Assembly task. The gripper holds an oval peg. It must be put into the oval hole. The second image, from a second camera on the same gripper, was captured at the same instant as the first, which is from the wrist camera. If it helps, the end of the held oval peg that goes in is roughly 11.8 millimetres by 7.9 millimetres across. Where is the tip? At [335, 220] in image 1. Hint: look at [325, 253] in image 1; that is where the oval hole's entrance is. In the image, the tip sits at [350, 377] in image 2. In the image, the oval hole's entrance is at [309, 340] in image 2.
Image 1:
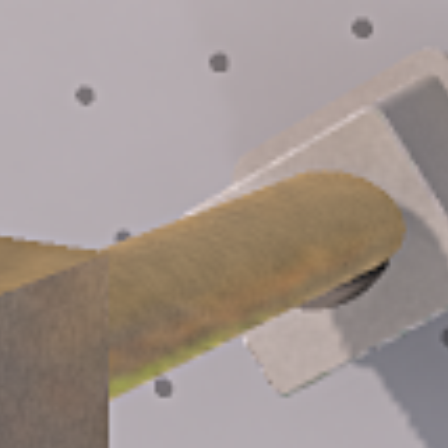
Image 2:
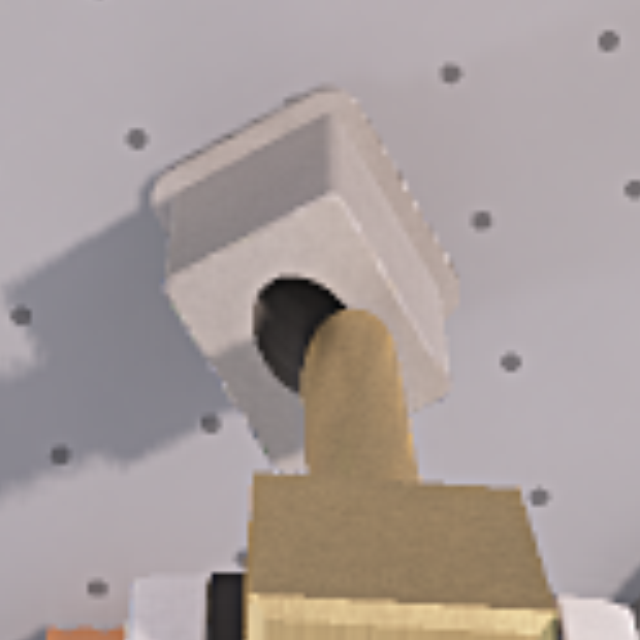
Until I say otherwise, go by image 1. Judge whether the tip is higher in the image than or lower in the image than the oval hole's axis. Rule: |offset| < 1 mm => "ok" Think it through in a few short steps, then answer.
Tip at [335, 220], oval hole at [325, 253]
Gap along the axis ≈ 3.5 mm
Pushed straight in, it lands at [345, 212]
Its miss has a component of 43.1 px up in the image
Scale that way ≈ 12.2 px/mm
Offset = 43.1 / 12.2 = 3.5 mm
Answer: Higher
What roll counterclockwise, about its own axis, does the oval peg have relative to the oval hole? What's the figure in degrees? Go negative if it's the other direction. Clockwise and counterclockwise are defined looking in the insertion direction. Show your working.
Across its tip, its midline runs from [335, 269] to [335, 171]
Matched to the oval hole, that would run from [360, 264] to [310, 176]
So it's rolled about 34° clockwise
Answer: -34
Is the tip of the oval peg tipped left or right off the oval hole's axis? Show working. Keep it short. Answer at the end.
Tip at [335, 220]
50 mm back along its center line: [21, 357]
If it were straight, that would be at [123, 373]
The difference has a component of 105.6 px left
At about 15.41 px/mm, that's 105.6 / 15.41 = 6.9 mm
Its back end leans asin(6.9 / 50) = 8° that way, so its tip points right
Answer: Right
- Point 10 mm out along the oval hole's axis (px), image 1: [293, 278]
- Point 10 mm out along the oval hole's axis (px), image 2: [309, 387]
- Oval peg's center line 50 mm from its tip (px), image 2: [373, 584]
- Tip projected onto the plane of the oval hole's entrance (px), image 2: [349, 361]
